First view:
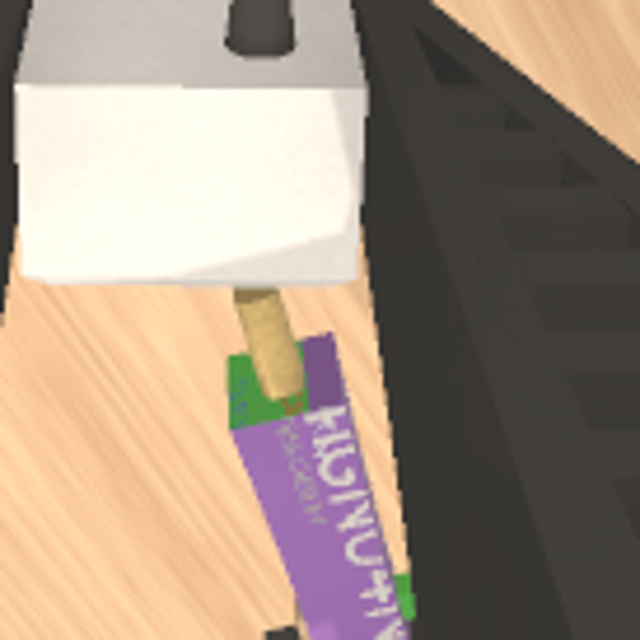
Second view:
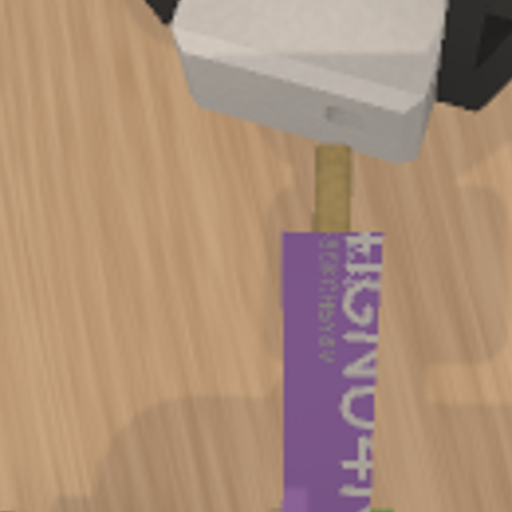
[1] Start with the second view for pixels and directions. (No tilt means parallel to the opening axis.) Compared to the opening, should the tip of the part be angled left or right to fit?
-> Right.

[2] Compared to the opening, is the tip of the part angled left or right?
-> Left.

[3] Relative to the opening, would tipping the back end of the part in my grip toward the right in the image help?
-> No
